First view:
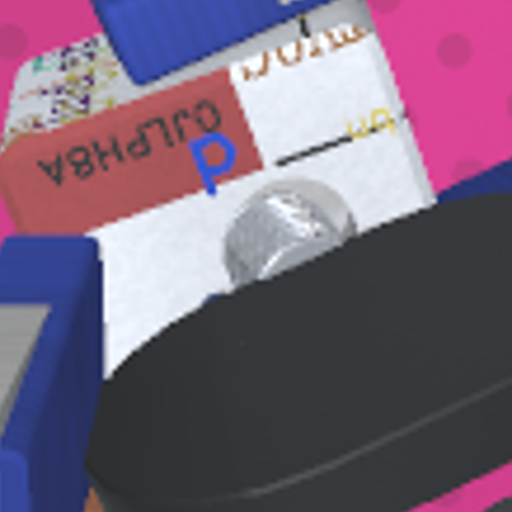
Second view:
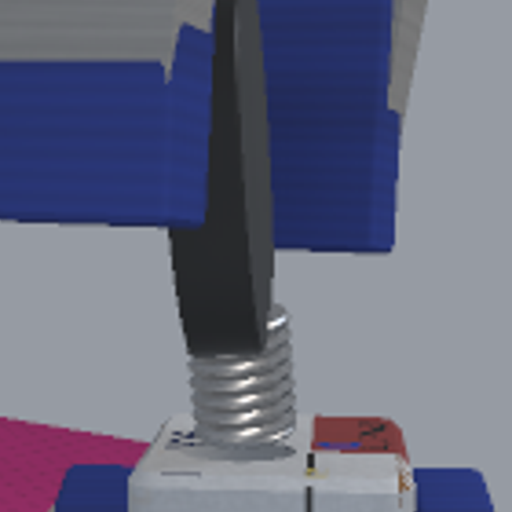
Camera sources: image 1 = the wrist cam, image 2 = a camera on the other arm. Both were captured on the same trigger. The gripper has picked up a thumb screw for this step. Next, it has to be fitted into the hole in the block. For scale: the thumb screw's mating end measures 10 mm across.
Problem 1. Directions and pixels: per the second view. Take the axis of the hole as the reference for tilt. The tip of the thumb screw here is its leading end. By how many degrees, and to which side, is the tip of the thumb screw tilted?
5° to the right
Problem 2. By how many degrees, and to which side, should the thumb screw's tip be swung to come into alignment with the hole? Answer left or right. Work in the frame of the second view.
5 degrees, left
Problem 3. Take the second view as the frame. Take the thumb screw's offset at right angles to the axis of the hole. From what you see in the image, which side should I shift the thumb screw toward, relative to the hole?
The left
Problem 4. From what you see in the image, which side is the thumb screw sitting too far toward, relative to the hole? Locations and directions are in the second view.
The right
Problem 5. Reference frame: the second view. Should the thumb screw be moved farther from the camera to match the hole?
No
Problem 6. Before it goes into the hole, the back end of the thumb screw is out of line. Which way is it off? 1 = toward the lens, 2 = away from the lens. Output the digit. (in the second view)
1
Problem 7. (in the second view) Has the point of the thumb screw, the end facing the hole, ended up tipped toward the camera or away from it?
Away from it
